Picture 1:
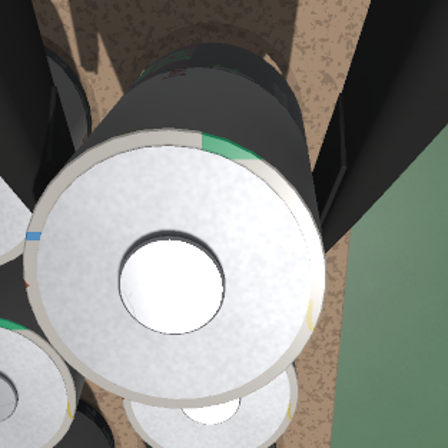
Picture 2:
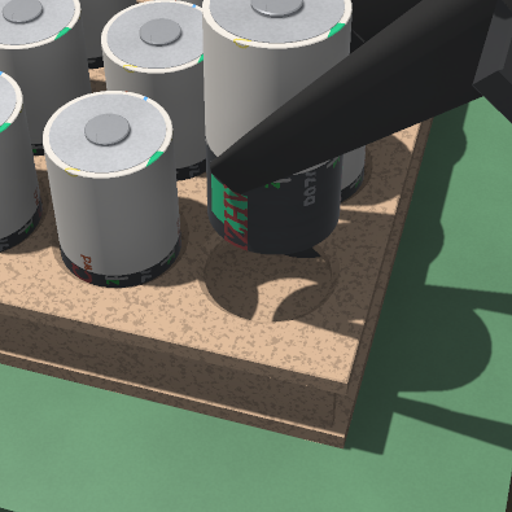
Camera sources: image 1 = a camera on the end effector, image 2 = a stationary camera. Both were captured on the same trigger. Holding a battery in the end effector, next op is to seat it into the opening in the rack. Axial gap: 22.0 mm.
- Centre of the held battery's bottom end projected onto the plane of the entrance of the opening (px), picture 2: (273,268)
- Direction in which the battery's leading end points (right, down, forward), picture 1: [0.09, -0.48, 0.87]
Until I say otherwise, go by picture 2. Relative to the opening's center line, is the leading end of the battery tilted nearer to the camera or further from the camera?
Nearer
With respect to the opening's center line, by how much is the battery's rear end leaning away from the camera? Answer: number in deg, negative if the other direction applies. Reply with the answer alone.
3
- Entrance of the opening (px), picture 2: (267,267)
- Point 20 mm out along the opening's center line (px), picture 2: (267,214)
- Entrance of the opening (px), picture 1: (211,121)
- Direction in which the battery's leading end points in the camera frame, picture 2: [0.05, 0.78, 0.62]
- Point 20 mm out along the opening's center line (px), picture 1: (210,147)
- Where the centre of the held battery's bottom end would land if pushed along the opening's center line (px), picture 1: (211,113)
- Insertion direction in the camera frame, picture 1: [0.02, -0.48, 0.88]
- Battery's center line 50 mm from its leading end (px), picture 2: (276,45)
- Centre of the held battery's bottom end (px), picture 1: (210,140)
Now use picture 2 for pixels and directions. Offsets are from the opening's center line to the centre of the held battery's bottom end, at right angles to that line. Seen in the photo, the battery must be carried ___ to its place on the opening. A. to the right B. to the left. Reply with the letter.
B
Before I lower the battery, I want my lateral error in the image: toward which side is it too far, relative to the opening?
The right.
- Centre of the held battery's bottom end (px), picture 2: (273,210)
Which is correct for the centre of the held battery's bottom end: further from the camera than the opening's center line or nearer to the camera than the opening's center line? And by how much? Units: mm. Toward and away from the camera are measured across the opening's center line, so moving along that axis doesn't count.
0 mm
